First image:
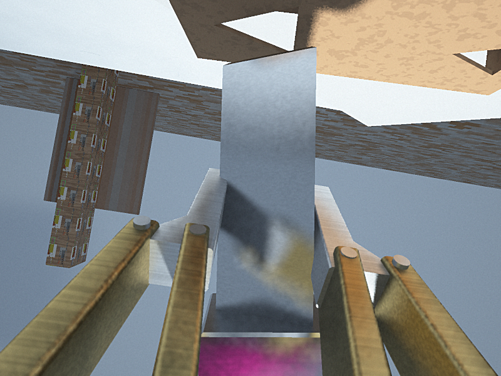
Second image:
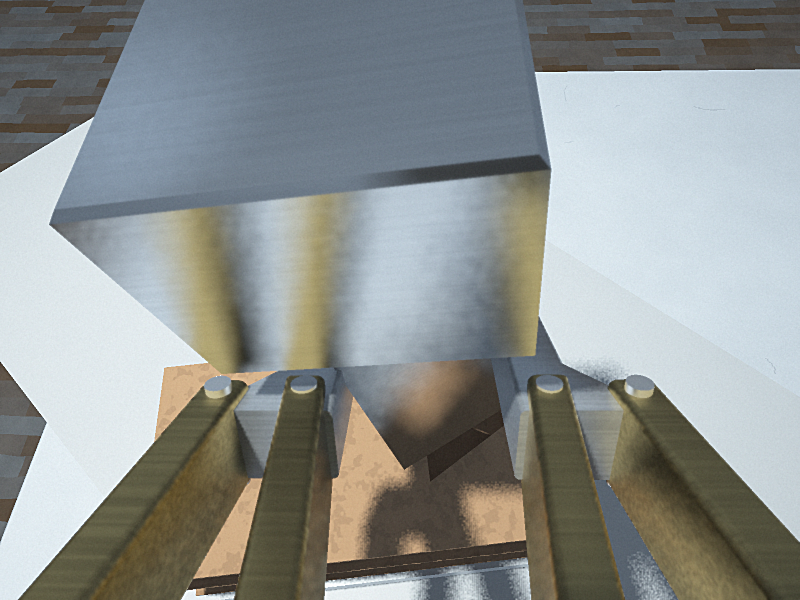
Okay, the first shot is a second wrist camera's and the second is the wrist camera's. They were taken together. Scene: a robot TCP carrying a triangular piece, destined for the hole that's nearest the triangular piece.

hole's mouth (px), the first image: [267, 31]
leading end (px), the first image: [277, 65]
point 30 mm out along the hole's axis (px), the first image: [255, 106]
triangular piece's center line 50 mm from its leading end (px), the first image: [275, 194]
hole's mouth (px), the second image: [454, 422]
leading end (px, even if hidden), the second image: [437, 411]
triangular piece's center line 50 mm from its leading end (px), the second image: [414, 344]
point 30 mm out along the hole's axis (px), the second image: [458, 389]
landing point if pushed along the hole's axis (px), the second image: [437, 424]
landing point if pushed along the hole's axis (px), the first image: [282, 33]
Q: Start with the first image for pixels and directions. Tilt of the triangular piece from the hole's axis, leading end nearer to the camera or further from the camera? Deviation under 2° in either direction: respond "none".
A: none
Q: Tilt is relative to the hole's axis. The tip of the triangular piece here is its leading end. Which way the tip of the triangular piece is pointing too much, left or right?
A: It points too much to the left.
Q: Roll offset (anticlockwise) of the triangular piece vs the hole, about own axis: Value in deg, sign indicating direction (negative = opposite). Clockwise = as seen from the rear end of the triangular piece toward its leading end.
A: -7
